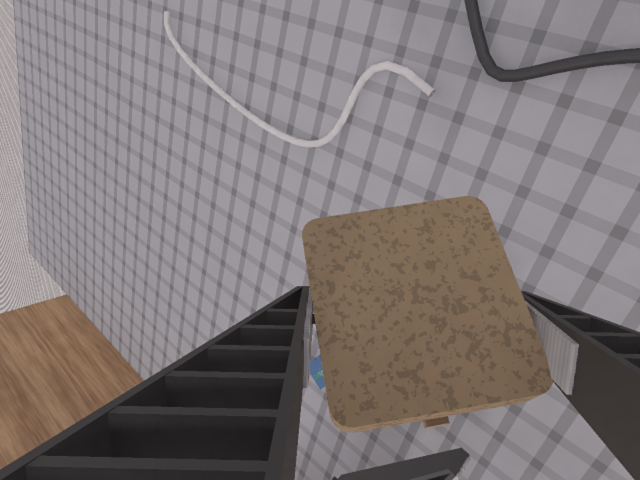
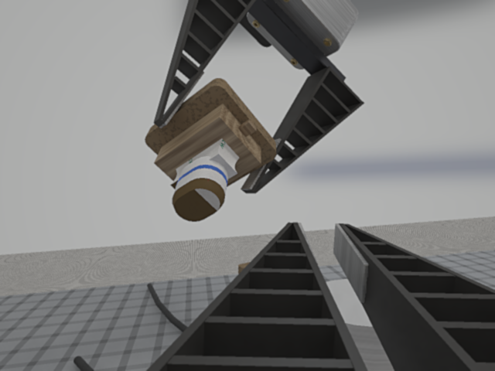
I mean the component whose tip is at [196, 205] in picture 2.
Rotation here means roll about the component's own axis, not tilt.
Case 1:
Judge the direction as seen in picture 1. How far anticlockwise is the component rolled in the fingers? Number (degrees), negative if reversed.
+10

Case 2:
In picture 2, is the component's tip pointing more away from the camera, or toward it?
toward

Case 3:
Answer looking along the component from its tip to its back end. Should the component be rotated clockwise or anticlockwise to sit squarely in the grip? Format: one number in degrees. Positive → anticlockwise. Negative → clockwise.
+10

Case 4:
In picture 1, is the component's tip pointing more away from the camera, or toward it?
away

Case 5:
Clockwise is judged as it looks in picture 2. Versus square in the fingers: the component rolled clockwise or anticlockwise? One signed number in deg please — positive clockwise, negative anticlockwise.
+10
